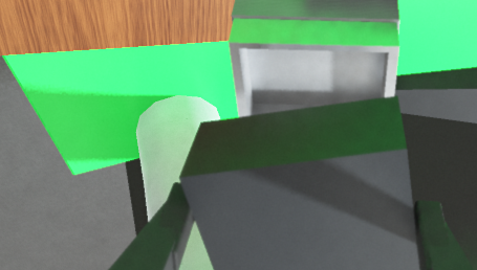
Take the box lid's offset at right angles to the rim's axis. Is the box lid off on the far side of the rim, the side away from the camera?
Yes
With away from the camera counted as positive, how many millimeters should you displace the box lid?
-5 mm
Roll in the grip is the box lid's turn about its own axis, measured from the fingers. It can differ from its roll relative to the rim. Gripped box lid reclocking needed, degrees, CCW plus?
-14°
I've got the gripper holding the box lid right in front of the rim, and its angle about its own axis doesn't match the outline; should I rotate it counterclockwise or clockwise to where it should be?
Rotate it 10° clockwise.
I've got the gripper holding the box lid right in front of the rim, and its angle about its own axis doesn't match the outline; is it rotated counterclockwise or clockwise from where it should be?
It's rotated 10° counterclockwise from where it should be.
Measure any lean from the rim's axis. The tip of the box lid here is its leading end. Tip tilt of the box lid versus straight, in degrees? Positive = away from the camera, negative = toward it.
+12°
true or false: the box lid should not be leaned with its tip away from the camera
true
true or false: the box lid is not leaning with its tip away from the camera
false
